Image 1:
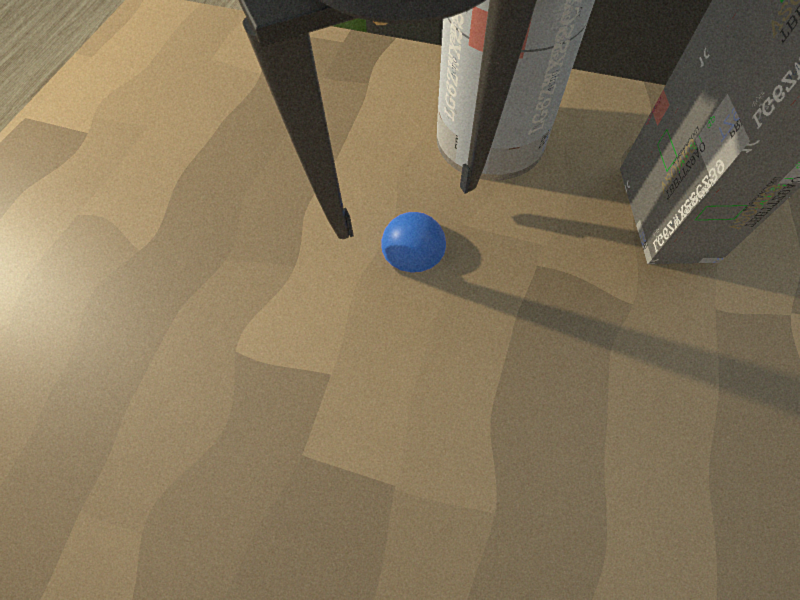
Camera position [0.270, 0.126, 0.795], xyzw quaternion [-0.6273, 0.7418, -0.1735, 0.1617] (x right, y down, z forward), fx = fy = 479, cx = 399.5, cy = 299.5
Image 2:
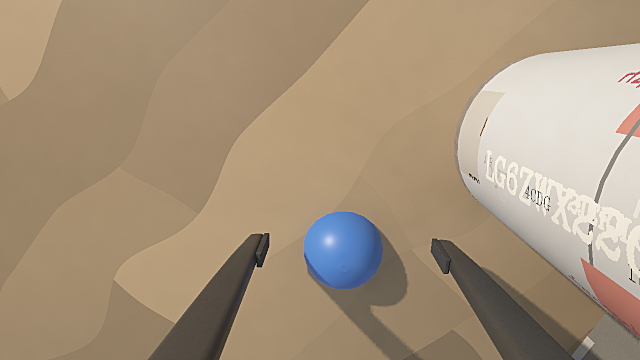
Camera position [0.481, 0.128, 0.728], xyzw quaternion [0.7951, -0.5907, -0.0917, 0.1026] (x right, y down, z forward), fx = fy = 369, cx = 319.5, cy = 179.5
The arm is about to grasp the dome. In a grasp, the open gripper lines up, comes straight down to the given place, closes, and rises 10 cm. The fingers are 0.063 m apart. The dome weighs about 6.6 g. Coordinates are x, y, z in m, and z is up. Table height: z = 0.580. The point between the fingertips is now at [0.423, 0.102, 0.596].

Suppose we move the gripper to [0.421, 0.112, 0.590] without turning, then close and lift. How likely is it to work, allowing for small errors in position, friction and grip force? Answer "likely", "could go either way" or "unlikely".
unlikely

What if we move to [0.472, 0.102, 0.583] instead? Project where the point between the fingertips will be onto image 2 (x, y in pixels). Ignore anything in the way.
[386, 117]

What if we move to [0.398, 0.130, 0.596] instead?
[263, 276]
